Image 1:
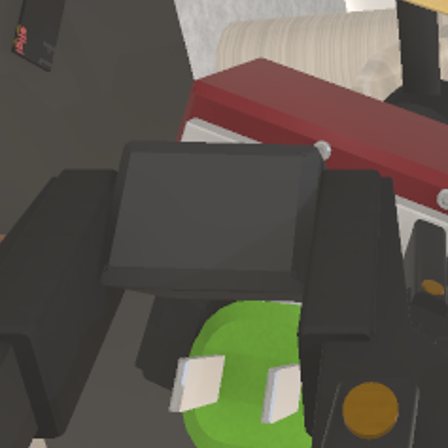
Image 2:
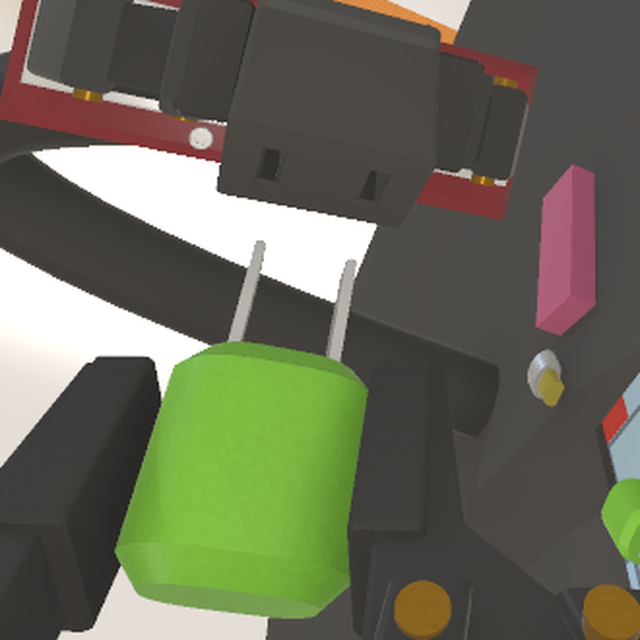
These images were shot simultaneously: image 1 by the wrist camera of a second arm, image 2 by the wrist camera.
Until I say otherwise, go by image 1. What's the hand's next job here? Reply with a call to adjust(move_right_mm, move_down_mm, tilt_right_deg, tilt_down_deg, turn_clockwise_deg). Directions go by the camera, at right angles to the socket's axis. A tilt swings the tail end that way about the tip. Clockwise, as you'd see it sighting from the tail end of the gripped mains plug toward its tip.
adjust(2.1, -19.3, -4, 1, 4)
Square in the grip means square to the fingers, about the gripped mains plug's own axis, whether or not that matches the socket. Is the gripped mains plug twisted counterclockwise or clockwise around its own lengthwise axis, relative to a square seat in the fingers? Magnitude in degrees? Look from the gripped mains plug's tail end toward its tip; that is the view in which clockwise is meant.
15.4 deg clockwise
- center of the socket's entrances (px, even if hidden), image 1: [250, 237]
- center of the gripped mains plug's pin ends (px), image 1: [223, 390]
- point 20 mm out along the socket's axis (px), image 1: [275, 254]
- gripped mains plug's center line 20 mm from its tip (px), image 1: [261, 380]
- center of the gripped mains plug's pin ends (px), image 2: [304, 259]
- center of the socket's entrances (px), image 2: [322, 178]
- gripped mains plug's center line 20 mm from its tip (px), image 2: [273, 397]
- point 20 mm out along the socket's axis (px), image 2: [299, 333]
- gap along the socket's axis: 1 mm
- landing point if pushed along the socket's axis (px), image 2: [305, 251]
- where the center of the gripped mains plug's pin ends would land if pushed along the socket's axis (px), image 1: [221, 390]
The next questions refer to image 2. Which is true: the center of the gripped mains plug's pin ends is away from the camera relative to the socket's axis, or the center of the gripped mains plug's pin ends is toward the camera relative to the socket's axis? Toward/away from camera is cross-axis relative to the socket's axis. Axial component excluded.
away
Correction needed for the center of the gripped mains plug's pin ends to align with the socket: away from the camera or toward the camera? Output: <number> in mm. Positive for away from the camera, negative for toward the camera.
-19
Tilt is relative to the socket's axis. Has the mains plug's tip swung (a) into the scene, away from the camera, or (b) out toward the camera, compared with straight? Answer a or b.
a
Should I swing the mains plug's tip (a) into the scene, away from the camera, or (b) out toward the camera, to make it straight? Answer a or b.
b
